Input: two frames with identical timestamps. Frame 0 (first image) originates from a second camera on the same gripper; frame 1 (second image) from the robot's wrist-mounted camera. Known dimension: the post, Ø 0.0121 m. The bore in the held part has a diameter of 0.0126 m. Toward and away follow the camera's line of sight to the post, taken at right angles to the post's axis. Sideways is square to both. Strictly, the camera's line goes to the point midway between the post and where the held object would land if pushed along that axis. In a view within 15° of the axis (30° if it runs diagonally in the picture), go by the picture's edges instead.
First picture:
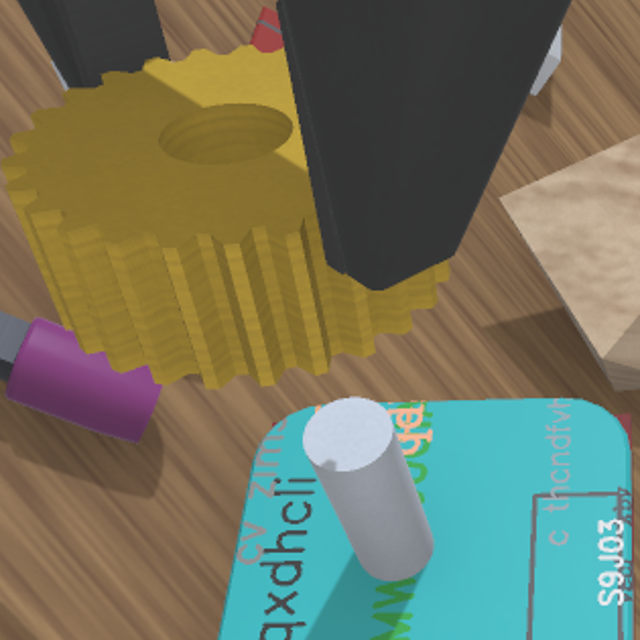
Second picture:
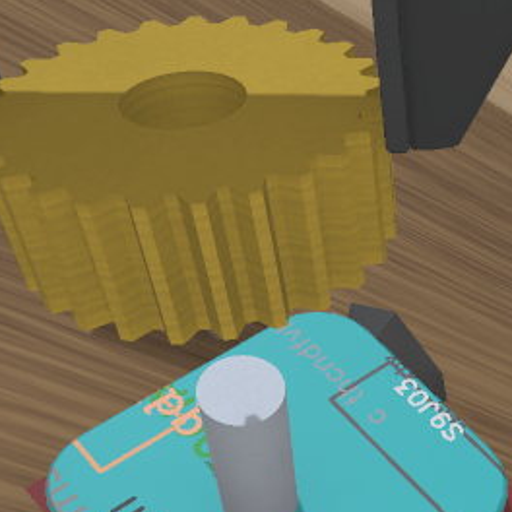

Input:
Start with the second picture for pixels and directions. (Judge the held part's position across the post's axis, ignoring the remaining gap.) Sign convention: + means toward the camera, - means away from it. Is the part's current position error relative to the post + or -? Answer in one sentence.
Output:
The error is +.
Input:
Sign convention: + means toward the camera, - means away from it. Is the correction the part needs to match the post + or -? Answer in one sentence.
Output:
The correction is -.
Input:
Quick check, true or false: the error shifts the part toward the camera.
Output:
True
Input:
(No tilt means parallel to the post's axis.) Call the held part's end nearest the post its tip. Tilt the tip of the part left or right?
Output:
Left
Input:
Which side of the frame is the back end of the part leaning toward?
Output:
Left
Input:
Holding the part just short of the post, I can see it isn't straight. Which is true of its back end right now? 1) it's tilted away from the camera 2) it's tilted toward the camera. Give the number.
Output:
1
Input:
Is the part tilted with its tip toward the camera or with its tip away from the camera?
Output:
It's tilted 13° with its tip toward the camera.
